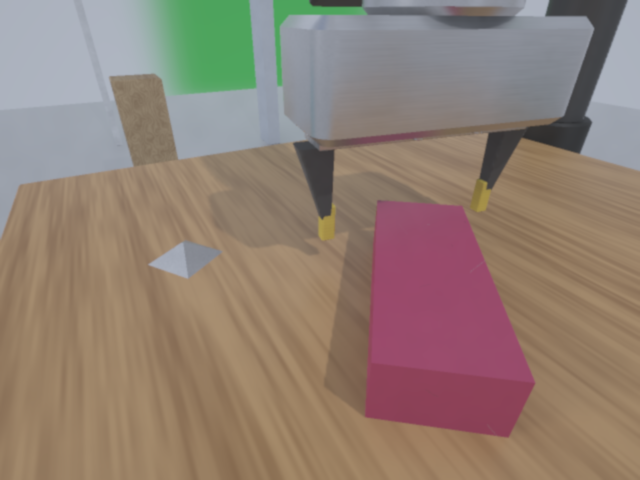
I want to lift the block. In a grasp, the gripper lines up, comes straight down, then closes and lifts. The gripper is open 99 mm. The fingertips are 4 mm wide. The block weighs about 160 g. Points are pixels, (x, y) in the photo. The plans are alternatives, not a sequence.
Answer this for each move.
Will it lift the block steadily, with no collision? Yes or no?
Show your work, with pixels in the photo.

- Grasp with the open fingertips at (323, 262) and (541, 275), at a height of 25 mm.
Way in: clear.
The fingers overlap it by 5 mm from their tips.
Width at the pads: 49 mm
Once gripped, the pads press on it head-on.
Weight: about 160 g
Center of mass: (425, 286), 2 mm horizontally from the middle of where it's gripped
The pads can hold that.
Answer: Yes

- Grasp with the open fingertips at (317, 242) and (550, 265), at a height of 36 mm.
Way in: clear.
Between the pads: nothing. They close 6 mm short of it.
Answer: No

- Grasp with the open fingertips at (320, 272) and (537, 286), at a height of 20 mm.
Way in: clear.
The fingers overlap it by 10 mm from their tips.
Width at the pads: 49 mm
Once gripped, the pads press on it head-on.
Weight: about 160 g
Center of mass: (425, 286), 1 mm horizontally from the middle of where it's gripped
The pads can hold that.
Answer: Yes
